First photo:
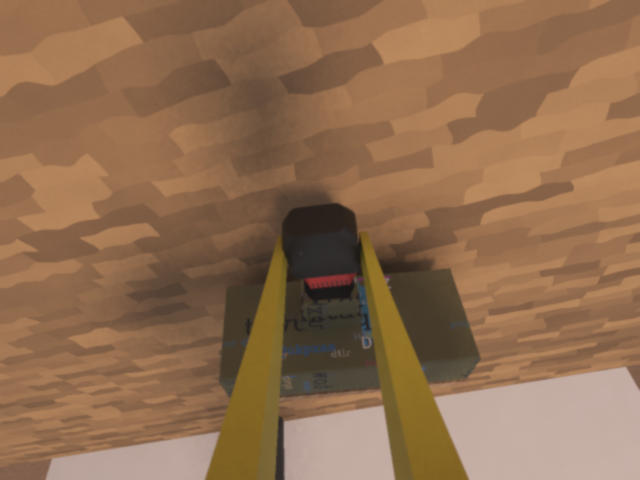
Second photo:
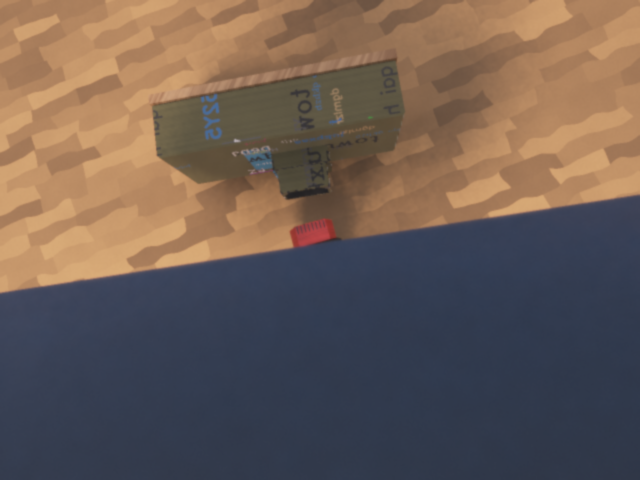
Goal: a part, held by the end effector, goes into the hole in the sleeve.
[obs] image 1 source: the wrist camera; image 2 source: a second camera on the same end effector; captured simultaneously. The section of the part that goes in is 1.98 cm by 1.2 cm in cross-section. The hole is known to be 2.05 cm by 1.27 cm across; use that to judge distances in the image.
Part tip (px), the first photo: (329, 272)
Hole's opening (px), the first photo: (329, 285)
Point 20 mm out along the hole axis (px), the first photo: (328, 255)
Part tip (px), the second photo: (310, 225)
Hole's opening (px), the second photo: (306, 193)
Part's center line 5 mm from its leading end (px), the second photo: (313, 236)
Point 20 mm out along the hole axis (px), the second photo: (312, 234)
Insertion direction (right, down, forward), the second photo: [-0.15, -0.98, 0.13]
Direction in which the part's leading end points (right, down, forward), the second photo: [-0.25, -0.94, 0.22]
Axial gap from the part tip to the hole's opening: 16.6 mm
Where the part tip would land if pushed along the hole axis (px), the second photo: (305, 190)
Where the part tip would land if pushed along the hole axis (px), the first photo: (330, 295)
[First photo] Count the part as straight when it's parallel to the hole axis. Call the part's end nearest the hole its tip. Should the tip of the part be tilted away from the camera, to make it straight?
No
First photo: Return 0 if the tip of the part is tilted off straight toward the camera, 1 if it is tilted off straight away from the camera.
1
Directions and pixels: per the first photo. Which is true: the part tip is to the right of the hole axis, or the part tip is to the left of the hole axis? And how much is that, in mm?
Right, 0.3 mm
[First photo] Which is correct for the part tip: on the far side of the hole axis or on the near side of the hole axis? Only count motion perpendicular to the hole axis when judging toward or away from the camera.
Near side
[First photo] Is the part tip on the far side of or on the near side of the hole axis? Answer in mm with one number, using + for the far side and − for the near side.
-4.7
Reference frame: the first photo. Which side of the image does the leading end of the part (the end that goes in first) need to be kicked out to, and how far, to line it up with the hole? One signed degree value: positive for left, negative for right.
6°
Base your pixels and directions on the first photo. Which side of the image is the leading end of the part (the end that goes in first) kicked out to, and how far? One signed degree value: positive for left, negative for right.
-6°
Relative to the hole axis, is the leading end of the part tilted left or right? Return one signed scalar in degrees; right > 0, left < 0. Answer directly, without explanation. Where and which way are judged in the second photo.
-6
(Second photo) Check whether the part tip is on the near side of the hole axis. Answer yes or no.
Yes
